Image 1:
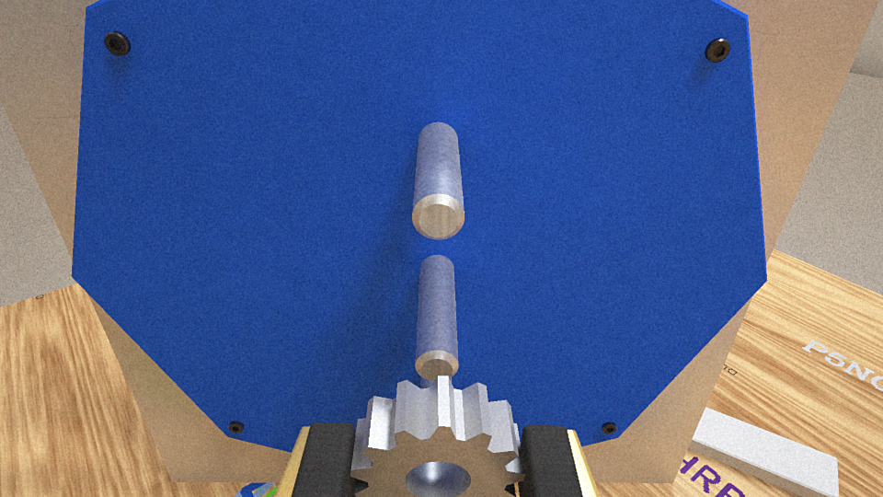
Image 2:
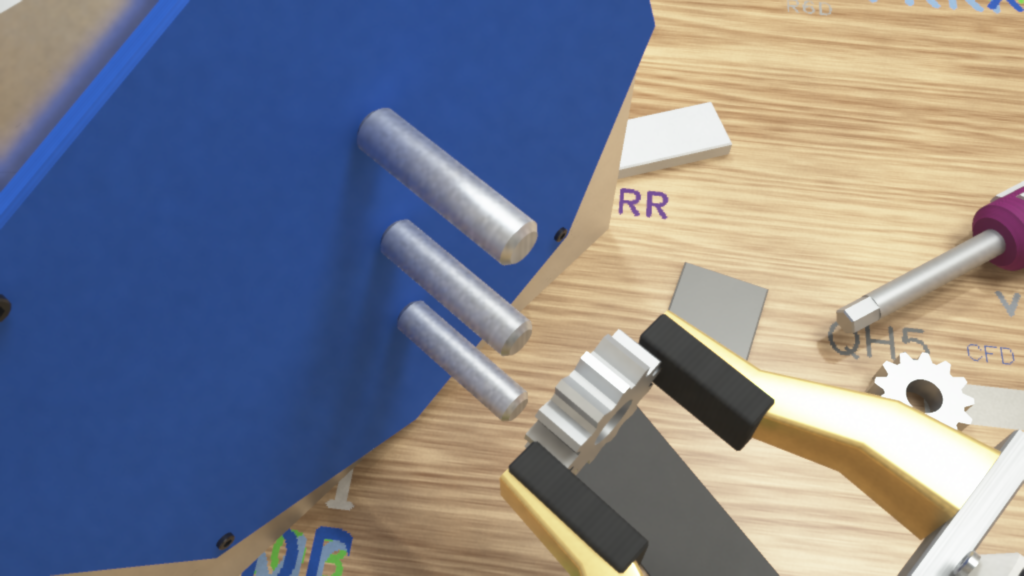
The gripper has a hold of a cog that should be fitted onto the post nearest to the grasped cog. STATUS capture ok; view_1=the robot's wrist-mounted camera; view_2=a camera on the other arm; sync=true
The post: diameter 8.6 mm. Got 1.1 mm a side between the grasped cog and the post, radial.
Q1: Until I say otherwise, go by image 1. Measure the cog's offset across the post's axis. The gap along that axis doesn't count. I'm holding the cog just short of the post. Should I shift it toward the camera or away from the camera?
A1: I should shift it toward the camera.

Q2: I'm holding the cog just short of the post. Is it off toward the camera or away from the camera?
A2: It's off away from the camera.

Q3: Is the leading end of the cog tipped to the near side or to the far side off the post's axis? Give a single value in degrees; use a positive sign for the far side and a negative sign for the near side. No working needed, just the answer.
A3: -1

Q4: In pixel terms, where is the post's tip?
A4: (436, 370)

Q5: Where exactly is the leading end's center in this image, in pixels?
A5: (437, 430)

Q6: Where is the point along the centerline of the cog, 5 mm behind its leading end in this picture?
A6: (437, 455)

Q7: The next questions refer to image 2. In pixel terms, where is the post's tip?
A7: (520, 342)

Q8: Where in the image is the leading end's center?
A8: (573, 389)

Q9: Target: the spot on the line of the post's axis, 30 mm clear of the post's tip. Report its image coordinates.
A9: (642, 445)

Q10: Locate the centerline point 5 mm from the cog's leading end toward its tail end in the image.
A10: (594, 406)

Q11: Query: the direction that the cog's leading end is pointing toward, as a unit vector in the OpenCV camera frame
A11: [-0.74, -0.60, 0.31]

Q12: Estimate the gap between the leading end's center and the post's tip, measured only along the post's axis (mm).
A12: 13.5 mm

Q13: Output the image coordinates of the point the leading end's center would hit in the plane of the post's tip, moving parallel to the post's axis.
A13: (520, 344)

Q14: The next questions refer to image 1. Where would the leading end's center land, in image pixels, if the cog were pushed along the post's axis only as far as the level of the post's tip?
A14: (437, 373)

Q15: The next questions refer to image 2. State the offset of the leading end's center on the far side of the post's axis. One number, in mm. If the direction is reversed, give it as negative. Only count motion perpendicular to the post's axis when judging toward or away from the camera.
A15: 0.8

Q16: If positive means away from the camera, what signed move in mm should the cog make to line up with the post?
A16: -0.8 mm

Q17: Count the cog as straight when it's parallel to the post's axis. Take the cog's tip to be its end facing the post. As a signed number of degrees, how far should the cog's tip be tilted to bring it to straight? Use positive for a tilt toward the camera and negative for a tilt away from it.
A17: -2°
